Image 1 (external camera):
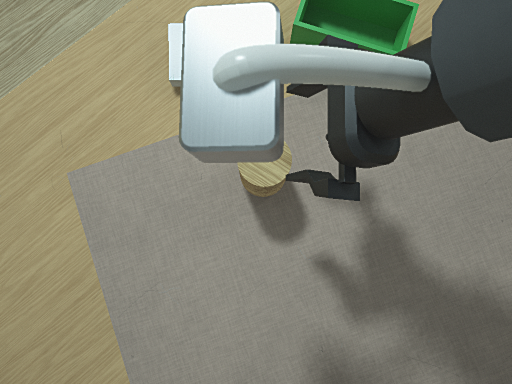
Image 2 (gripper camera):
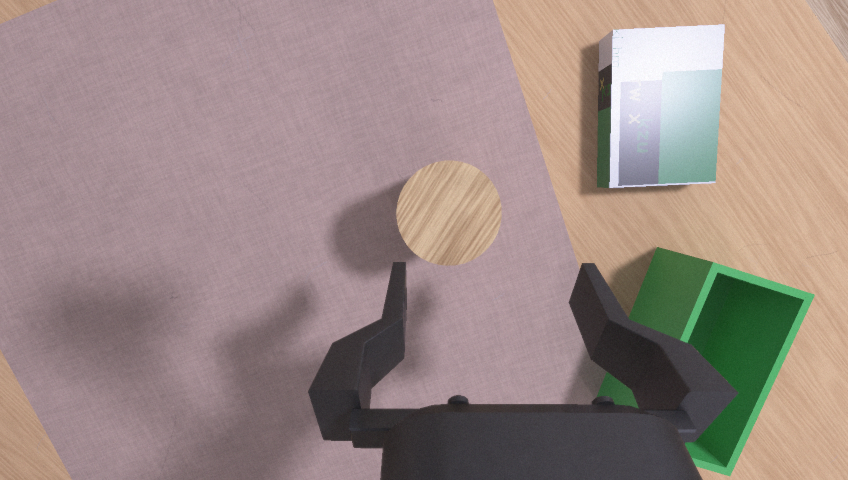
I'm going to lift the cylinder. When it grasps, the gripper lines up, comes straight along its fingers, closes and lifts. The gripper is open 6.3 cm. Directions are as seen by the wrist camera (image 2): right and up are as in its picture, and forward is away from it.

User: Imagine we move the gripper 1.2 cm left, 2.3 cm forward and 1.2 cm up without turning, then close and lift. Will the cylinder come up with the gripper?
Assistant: No.

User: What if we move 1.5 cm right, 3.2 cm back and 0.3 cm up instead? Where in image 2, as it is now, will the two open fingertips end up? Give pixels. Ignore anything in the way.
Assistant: (452, 284) and (666, 285)

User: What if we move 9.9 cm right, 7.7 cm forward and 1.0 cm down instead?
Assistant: (587, 286) and (698, 287)

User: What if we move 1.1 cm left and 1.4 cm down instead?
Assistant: (377, 319) and (545, 320)

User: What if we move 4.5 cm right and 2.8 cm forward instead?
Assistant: (511, 275) and (652, 275)

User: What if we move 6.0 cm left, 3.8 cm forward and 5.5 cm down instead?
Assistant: (282, 392) and (416, 392)

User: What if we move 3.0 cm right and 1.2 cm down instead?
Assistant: (487, 316) and (655, 317)

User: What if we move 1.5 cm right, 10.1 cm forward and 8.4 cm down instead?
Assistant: (437, 399) and (538, 400)

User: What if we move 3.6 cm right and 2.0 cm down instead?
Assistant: (503, 337) and (671, 338)
